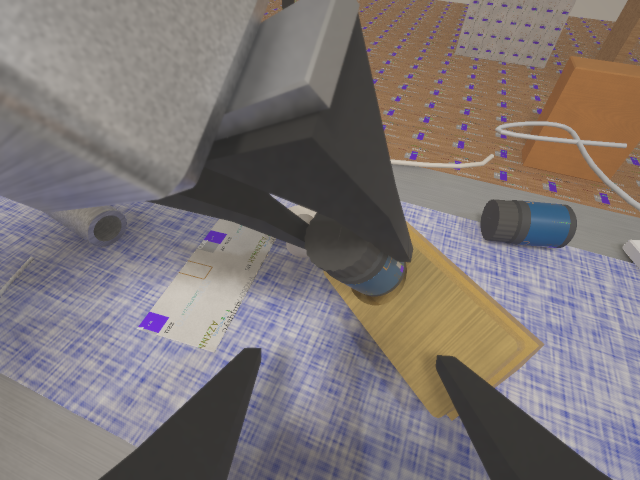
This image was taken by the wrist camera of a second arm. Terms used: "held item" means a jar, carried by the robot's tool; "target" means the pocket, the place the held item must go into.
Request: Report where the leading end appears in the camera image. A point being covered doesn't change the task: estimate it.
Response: x=377, y=267

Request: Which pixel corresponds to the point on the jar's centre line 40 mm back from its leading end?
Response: x=346, y=242

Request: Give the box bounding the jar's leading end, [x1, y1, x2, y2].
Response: [353, 243, 402, 292]

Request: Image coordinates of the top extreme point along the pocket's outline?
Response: x=384, y=239

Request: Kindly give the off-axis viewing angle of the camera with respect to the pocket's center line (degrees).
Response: 30°

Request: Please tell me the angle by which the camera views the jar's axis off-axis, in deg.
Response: 23°

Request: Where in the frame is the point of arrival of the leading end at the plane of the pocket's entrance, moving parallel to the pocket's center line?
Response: x=379, y=268

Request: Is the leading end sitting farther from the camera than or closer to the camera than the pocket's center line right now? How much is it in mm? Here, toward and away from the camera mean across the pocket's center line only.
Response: closer, 1.9 mm

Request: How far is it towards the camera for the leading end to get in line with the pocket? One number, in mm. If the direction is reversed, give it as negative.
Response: -1.9

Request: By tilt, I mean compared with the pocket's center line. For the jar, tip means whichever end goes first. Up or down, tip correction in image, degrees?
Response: Up 9°

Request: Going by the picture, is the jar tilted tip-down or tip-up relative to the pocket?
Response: tip-down

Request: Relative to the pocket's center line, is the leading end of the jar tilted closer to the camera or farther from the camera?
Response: farther

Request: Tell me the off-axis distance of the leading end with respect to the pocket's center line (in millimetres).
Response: 2.9 mm
